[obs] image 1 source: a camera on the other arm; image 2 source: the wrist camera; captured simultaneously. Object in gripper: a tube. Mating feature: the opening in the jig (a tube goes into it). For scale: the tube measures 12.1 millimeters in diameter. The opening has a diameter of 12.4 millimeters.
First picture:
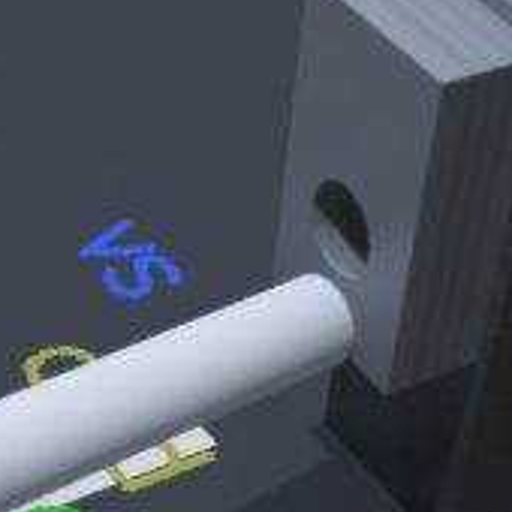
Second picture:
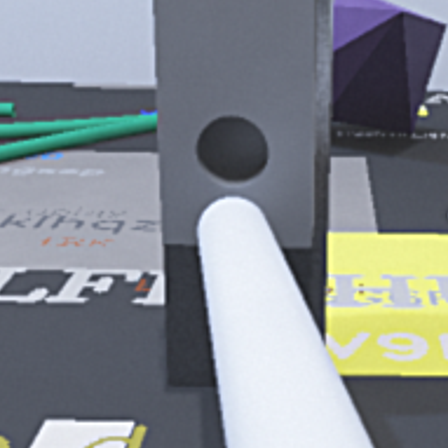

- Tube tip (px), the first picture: (320, 320)
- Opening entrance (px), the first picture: (340, 229)
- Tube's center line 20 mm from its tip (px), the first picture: (205, 370)
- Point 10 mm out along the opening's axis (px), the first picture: (273, 250)
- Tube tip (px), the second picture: (233, 232)
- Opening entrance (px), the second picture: (232, 152)
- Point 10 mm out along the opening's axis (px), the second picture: (225, 164)
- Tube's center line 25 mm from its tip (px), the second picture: (242, 263)
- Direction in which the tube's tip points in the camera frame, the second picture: [-0.15, -0.29, 0.94]
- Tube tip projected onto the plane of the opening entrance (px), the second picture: (233, 230)
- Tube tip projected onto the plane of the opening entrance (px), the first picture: (328, 317)

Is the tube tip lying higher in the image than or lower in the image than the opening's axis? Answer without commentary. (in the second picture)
Lower

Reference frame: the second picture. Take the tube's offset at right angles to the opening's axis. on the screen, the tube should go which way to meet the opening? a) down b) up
b

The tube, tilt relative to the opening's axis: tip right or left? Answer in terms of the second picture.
Left

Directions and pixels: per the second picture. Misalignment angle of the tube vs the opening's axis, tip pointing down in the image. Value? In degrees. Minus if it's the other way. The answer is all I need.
+4

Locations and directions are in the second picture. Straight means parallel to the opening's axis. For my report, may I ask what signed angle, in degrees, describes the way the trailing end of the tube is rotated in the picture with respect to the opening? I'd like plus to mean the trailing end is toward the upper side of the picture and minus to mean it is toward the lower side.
+4°
